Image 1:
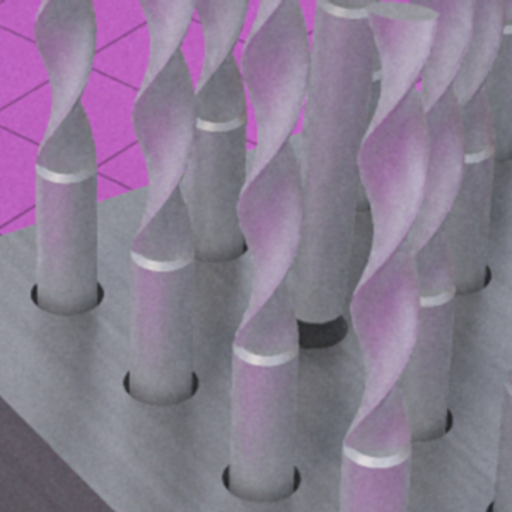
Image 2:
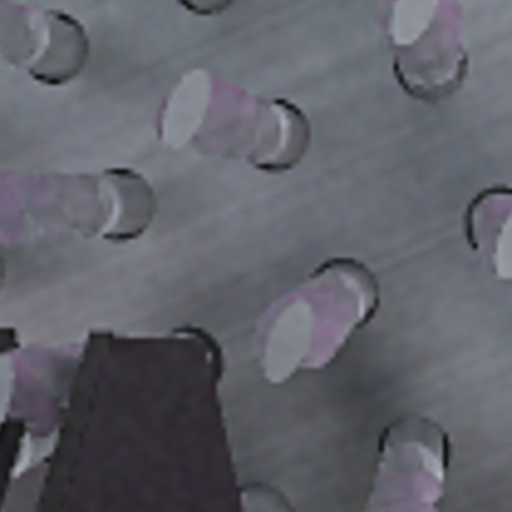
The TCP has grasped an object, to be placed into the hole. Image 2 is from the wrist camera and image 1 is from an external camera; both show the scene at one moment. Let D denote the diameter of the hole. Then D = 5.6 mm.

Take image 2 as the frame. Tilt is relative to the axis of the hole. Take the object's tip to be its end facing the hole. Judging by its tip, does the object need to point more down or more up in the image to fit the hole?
up

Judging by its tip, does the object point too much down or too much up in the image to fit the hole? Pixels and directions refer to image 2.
down

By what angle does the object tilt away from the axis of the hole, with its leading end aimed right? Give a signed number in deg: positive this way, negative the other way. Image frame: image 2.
0
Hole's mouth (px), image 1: (311, 327)
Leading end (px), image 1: (312, 309)
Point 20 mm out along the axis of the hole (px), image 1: (320, 98)
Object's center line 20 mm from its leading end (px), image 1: (340, 79)
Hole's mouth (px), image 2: (188, 362)
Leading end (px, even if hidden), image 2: (184, 363)
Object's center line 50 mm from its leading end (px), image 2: (34, 392)
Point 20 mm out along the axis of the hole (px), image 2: (143, 390)
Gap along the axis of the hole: 2 mm
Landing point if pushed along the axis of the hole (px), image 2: (187, 361)
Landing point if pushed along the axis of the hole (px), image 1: (311, 326)
